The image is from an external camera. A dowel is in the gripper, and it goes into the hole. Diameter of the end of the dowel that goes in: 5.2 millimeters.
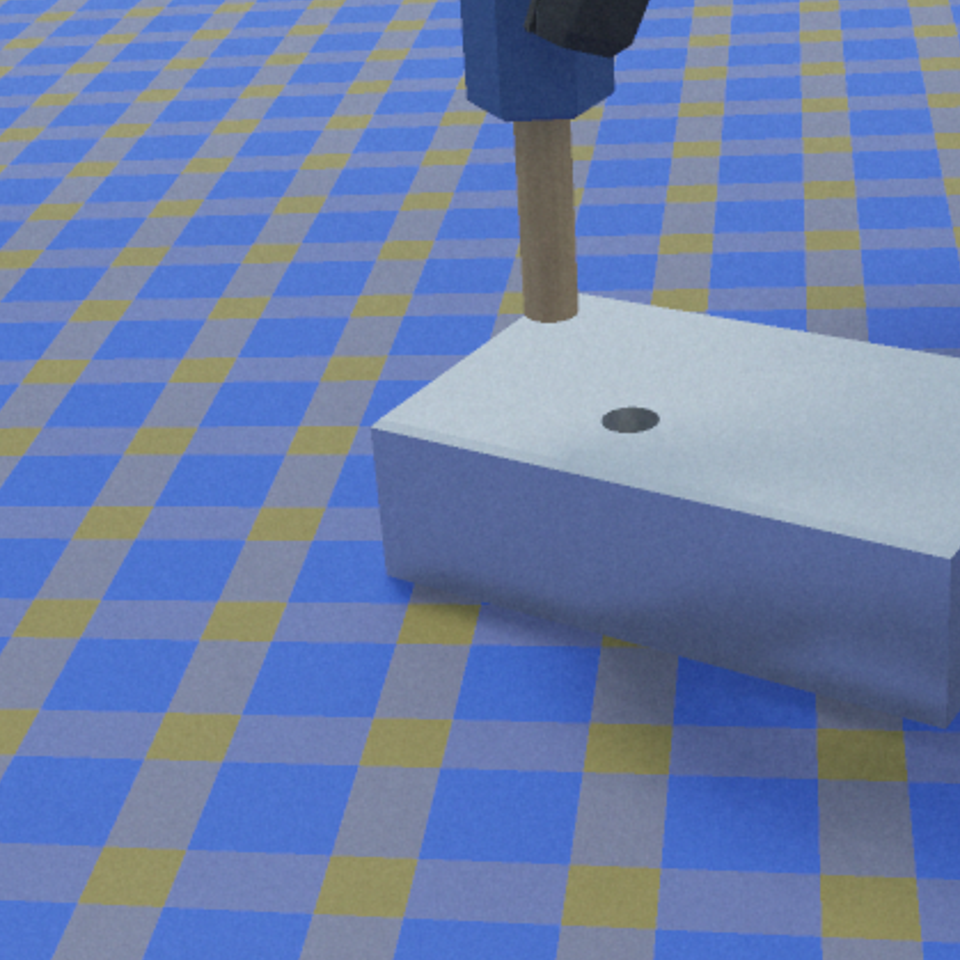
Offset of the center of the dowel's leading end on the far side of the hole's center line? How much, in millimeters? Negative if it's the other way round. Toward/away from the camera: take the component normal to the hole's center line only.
-3.4

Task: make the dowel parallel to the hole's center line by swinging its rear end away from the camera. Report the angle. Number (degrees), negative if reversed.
+2
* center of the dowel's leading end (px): (551, 311)
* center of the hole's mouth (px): (630, 419)
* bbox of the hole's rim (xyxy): [601, 407, 659, 433]
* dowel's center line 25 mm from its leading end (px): (538, 57)
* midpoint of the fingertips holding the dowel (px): (520, 20)
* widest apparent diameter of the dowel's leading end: 55 px
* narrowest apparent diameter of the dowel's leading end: 23 px
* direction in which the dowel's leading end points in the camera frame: [0.09, 0.89, 0.45]
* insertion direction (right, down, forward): [0.10, 0.90, 0.42]
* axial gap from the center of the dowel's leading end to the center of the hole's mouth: 13.7 mm
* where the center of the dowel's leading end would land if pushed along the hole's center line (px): (559, 439)
